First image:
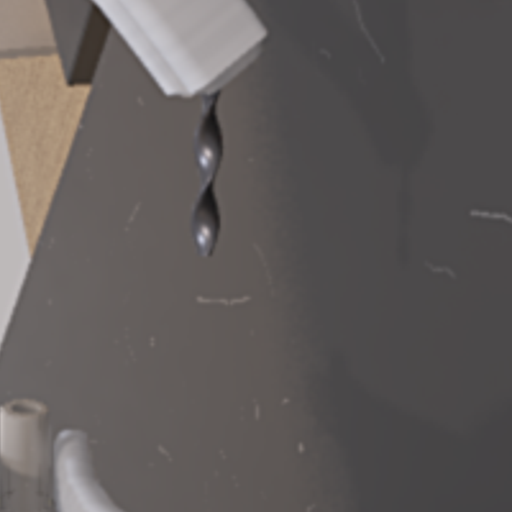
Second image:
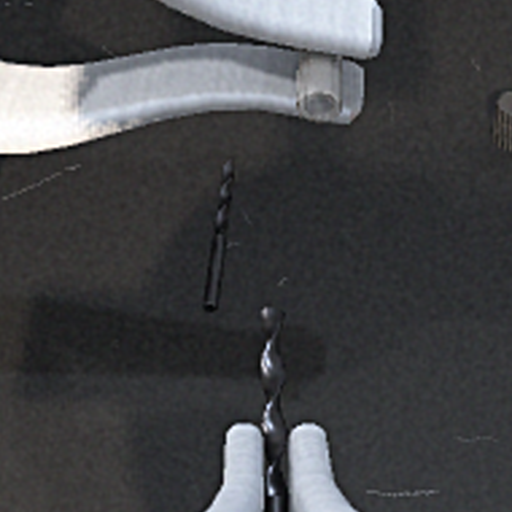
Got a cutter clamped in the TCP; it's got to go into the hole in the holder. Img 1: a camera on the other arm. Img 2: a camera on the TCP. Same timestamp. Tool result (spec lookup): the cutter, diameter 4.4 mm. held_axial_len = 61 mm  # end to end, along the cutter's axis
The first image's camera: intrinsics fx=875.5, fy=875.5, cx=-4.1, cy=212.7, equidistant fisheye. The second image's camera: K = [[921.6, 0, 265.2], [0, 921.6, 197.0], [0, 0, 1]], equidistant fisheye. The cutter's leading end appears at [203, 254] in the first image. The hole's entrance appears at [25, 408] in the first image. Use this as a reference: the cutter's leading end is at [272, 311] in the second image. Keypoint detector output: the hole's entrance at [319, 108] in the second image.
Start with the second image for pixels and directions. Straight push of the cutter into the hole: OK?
Not yet. Swing the cutter's rear end 4° left and 2° toward the camera, pivoting on its leading end. Move the cutter 6.3 mm right and 24.9 mm toward the camera. Then guide it straight in.
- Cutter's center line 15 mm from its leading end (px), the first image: [208, 150]
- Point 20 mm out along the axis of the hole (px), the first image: [26, 280]
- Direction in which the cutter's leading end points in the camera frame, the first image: [-0.03, 1.00, 0.08]
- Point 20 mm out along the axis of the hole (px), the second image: [317, 199]
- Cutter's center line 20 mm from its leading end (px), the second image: [274, 418]
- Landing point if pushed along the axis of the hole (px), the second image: [279, 202]
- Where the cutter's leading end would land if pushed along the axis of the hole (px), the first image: [194, 411]
